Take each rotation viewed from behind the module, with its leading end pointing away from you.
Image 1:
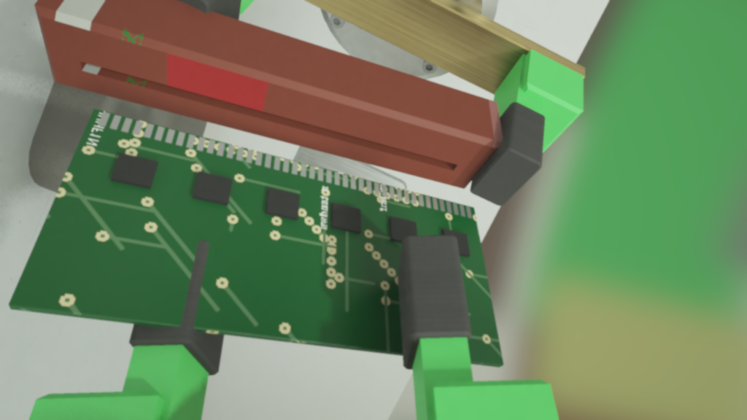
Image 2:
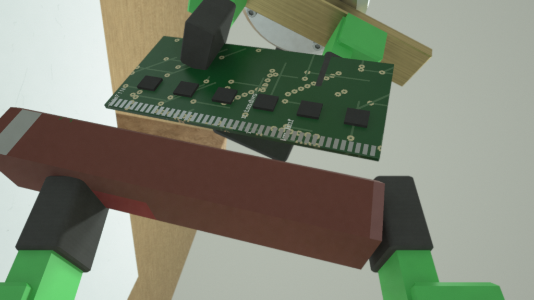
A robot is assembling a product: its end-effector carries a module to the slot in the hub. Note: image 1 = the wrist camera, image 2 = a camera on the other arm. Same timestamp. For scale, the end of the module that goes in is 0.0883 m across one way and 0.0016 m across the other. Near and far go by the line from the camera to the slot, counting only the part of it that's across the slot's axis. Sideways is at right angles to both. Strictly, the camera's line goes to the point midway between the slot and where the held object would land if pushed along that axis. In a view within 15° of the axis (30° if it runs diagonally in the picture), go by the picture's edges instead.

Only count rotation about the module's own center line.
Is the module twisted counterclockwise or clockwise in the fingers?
clockwise
